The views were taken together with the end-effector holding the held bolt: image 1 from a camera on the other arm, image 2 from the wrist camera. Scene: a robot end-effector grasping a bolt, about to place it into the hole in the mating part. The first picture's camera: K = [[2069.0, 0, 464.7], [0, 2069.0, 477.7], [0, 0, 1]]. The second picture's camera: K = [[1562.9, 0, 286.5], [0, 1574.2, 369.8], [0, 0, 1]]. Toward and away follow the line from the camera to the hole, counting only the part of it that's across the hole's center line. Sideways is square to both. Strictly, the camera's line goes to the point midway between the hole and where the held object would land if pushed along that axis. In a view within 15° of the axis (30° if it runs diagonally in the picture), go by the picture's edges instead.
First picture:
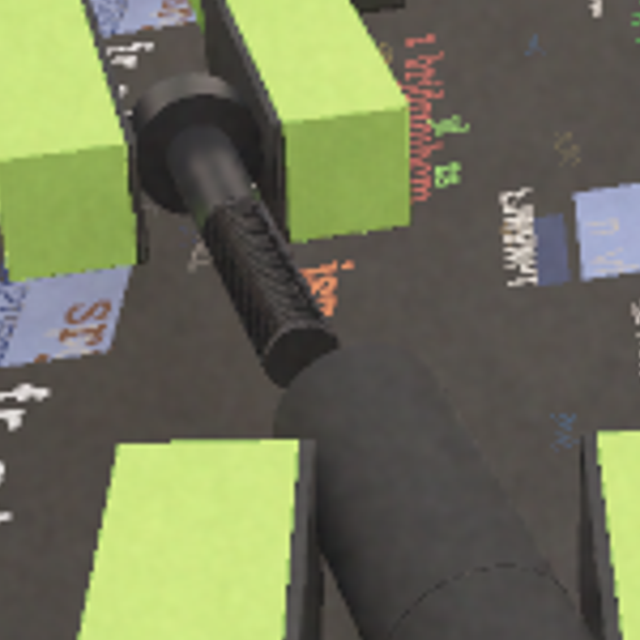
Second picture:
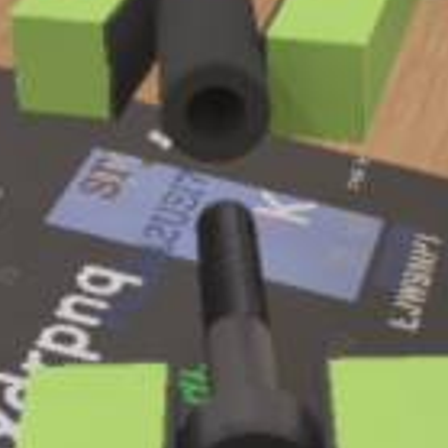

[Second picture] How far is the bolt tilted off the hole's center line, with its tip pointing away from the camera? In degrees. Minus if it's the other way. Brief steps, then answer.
If it were straight, the bolt would be seen about 30° from end-on
It's seen about 30° from end-on
Its back end leans 30 - 30 = 0°
Answer: 0

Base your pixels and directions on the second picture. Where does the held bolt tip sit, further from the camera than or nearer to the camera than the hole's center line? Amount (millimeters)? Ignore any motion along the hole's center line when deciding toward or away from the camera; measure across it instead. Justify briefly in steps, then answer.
The second picture: tip at (225, 224), hole at (215, 114)
The first picture: tip at (302, 358), hole at (357, 417)
Let g be the gap along the axis, d the offset away from the second picture's camera, and s the offset to the right in the second picture
s ≈ -0.2 mm
In the second picture it looks 10.5 mm out along the axis: 0.44 g + 0.9 d = 10.5
In the first picture it looks 5.7 mm out along the axis: 0.59 g - 0.74 d + 0.33 s = 5.7
Solving: g = 15.1 mm, d = 4.3 mm
Answer: 4.3 mm further

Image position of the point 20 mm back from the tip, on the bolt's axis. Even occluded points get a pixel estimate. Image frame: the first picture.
(239, 233)

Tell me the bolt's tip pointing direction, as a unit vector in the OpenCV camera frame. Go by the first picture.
[0.32, 0.54, -0.78]

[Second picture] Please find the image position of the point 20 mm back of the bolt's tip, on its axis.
(237, 340)

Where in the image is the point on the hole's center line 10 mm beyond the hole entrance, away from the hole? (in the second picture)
(220, 159)

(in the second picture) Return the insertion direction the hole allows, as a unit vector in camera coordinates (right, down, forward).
[-0.09, -0.58, 0.81]

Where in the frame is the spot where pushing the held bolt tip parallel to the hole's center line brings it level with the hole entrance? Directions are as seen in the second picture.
(217, 151)

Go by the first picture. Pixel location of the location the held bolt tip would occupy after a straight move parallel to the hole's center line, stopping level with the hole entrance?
(360, 470)
